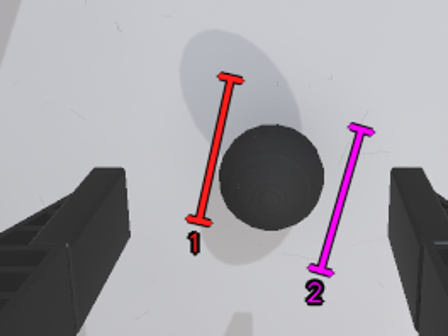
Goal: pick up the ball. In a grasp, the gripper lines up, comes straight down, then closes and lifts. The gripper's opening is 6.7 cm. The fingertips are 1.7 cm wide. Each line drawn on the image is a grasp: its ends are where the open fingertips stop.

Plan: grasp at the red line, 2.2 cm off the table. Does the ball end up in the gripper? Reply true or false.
false
